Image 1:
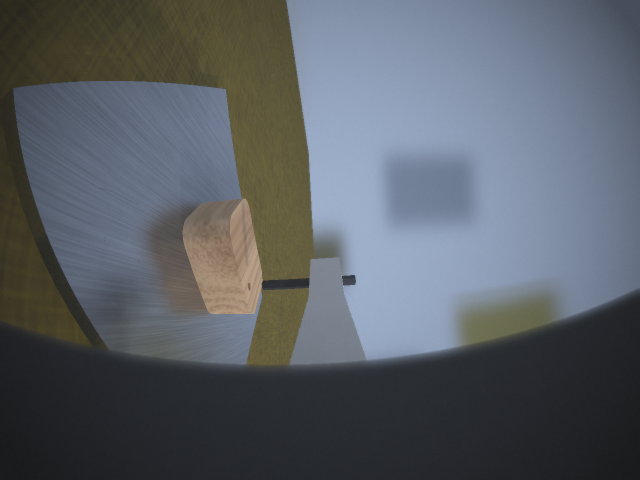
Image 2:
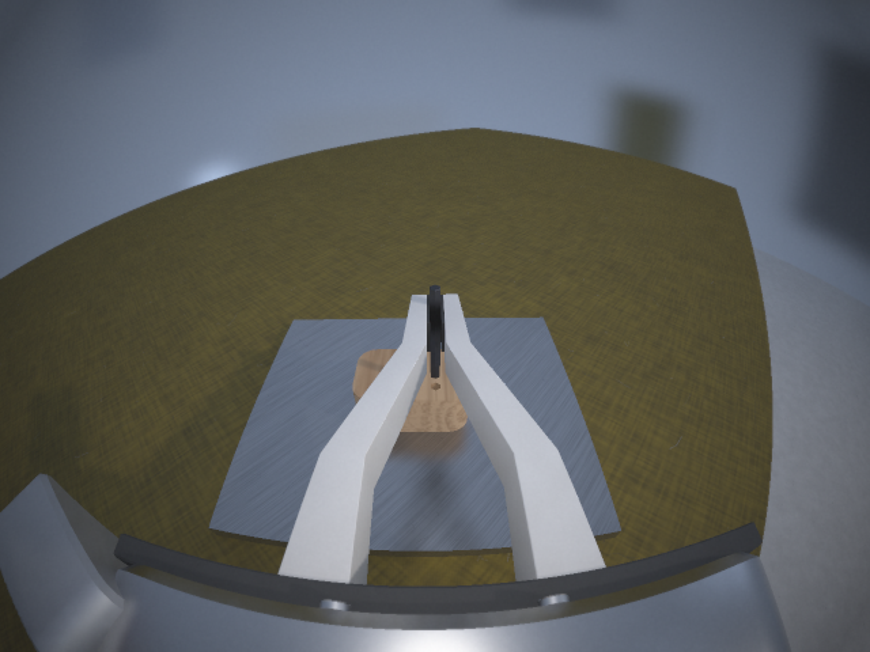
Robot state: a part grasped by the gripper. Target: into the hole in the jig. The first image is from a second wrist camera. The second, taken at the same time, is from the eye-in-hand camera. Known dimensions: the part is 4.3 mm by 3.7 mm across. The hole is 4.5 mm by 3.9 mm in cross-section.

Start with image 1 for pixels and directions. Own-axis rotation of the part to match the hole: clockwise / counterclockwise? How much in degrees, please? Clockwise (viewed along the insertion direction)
Can't tell exactly from this view: probably between 27° clockwise and 10° counterclockwise. A closer look or another angle would help.
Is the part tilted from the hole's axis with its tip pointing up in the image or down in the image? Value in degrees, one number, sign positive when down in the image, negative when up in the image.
0
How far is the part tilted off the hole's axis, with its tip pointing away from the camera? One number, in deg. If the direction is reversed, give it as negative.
0
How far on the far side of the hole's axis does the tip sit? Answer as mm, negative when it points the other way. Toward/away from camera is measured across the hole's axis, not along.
-0.1
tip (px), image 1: (262, 285)
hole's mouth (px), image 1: (249, 286)
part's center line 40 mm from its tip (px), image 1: (354, 279)
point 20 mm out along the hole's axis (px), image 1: (293, 284)
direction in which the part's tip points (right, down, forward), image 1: [-1.00, 0.07, 0.02]
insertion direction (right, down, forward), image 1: [-1.00, 0.07, 0.02]
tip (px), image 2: (435, 375)
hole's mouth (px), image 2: (435, 386)
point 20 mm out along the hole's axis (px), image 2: (435, 348)
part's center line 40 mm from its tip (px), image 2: (435, 288)
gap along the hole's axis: 6.1 mm
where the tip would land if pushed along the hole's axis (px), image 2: (435, 386)
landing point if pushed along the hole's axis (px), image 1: (249, 285)
